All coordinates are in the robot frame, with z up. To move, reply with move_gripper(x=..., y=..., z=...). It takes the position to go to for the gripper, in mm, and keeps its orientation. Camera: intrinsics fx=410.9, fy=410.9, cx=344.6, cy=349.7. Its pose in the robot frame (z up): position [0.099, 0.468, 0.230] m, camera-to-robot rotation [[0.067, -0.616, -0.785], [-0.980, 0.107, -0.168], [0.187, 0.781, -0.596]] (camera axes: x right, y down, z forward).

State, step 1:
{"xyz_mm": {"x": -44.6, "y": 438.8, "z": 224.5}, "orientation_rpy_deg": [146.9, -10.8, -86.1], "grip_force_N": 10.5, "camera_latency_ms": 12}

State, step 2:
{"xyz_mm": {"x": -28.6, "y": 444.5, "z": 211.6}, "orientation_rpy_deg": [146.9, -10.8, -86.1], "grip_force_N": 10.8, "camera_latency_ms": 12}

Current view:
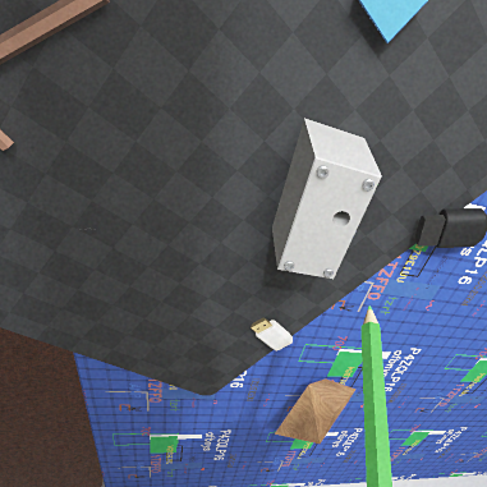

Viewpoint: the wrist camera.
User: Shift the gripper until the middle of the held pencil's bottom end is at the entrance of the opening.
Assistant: move_gripper(x=-30.4, y=444.4, z=143.7)
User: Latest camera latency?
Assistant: 12 ms
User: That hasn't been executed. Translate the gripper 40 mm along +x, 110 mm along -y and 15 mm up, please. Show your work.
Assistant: Now at {"x": -28.6, "y": 444.5, "z": 211.6}
Move by {"x": 40.0, "y": -110.0, "z": 15.0}
x: -28.6 + 40.0 = 11.4
y: 444.5 - 110.0 = 334.5
z: 211.6 + 15.0 = 226.6
So: move_gripper(x=11.4, y=334.5, z=226.6)
